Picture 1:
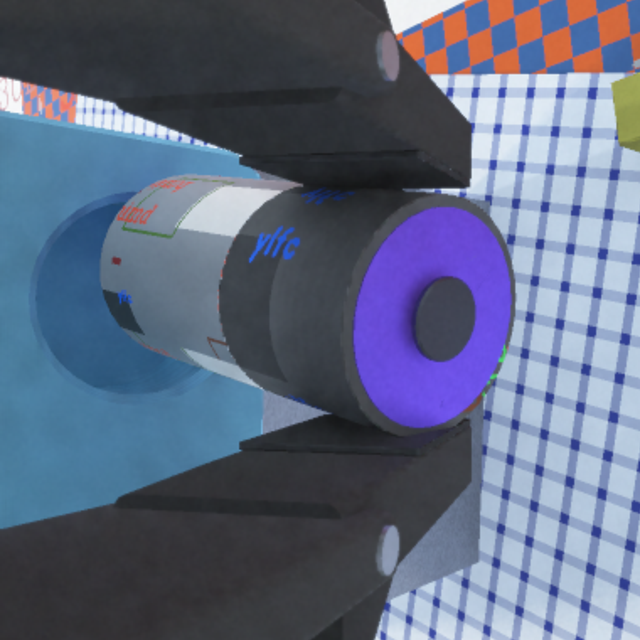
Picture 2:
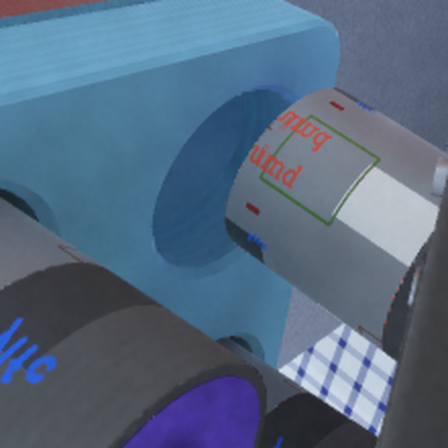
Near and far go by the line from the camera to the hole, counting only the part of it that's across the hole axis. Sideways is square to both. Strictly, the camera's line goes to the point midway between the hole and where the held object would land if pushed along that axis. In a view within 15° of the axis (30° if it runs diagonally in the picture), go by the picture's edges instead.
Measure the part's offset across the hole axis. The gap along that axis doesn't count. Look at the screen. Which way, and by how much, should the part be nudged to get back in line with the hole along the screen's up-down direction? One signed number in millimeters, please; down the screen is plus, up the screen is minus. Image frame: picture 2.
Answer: +7.1 mm
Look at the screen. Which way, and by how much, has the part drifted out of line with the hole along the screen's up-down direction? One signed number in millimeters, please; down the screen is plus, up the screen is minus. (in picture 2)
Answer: -7.1 mm
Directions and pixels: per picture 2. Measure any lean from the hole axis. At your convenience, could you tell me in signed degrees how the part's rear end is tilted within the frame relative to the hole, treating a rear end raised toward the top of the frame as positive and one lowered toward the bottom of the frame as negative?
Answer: -5°
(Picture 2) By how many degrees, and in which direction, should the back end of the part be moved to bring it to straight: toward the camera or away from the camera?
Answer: 4°, toward the camera
